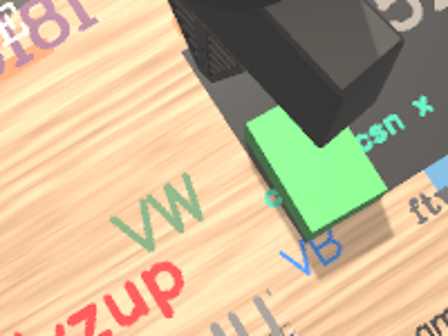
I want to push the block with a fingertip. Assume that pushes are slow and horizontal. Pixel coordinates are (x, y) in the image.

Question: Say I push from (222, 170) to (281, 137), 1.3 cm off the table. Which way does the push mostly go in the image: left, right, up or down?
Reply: right

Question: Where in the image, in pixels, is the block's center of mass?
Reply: (313, 161)

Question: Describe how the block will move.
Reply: It slides, and turns clockwise by about 25° (seen from above).
